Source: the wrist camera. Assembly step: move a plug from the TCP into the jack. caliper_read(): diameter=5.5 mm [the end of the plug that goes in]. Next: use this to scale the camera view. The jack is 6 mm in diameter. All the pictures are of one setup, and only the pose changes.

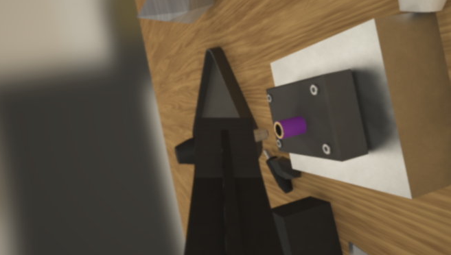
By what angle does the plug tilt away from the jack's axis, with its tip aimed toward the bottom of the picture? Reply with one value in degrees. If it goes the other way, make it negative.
0

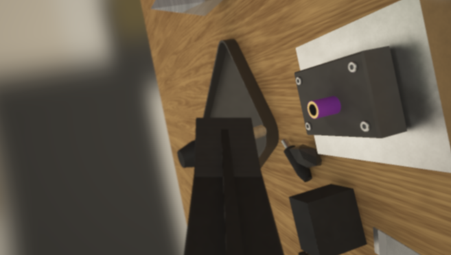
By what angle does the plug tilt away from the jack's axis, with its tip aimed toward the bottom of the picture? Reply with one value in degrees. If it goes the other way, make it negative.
-5

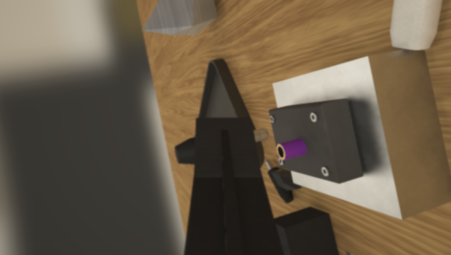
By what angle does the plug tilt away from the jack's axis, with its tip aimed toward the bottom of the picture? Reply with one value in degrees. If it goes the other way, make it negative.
0

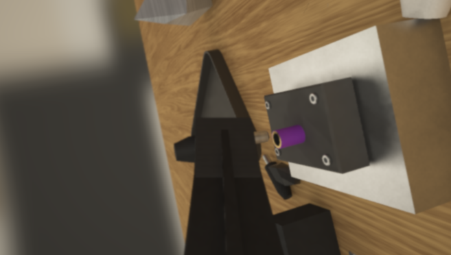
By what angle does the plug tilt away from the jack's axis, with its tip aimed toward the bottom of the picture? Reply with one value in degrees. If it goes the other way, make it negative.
4

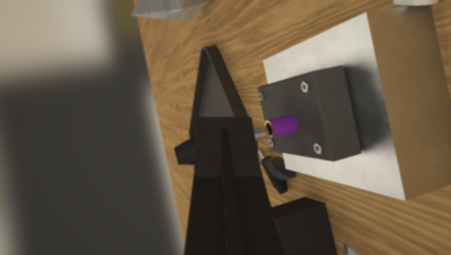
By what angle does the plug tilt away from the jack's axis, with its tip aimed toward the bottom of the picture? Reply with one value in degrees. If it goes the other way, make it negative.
-1

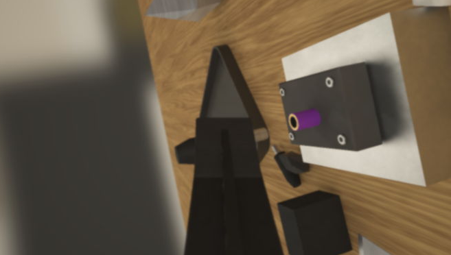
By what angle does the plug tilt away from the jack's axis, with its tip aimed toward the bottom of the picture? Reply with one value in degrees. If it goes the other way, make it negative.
0

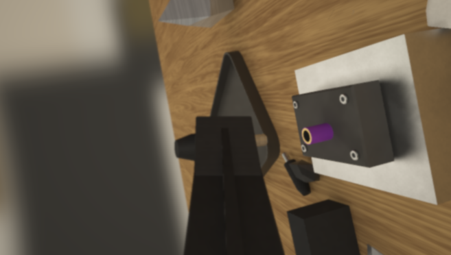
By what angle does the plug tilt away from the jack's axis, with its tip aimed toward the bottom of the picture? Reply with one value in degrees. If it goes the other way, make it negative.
6

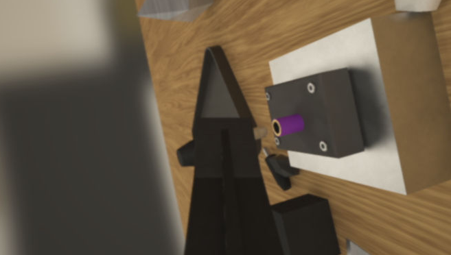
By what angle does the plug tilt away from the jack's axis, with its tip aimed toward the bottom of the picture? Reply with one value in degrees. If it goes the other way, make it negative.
-4
